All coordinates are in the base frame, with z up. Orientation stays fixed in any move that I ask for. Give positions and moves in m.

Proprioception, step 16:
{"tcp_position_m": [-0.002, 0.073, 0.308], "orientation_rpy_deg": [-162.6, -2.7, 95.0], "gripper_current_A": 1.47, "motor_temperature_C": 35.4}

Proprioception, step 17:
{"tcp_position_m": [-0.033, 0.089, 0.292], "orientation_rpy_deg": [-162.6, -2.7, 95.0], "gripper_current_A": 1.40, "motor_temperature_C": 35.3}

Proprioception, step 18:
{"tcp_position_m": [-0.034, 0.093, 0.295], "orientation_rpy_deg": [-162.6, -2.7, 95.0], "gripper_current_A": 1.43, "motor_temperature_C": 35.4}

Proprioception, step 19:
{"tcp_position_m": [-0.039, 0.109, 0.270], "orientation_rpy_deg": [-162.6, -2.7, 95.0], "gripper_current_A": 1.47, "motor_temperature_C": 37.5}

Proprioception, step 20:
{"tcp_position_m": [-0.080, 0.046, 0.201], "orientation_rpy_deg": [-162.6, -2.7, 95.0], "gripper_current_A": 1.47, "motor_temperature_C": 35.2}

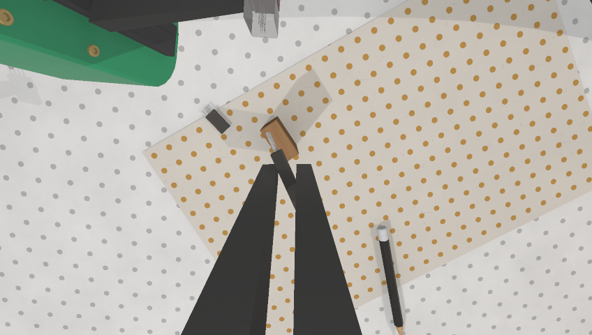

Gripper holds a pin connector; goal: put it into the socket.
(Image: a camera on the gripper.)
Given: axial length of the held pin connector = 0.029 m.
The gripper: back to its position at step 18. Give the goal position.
[-0.034, 0.093, 0.295]

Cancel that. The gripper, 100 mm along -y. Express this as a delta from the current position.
[0.000, -0.100, 0.000]
